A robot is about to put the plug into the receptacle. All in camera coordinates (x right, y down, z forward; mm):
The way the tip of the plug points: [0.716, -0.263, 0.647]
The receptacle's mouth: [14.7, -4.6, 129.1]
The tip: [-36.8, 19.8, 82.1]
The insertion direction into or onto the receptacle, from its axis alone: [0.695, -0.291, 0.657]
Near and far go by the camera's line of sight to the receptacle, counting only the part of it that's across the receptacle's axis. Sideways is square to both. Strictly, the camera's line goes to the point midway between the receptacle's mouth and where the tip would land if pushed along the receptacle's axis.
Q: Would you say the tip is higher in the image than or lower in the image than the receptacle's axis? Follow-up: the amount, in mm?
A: Lower, 2.6 mm
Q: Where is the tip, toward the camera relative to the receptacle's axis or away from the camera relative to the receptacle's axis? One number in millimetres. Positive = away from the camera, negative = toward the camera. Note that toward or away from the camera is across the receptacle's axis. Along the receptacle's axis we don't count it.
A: 2.1
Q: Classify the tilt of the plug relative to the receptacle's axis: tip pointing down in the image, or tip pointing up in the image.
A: Down
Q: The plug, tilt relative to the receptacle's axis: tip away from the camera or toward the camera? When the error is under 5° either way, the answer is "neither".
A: neither
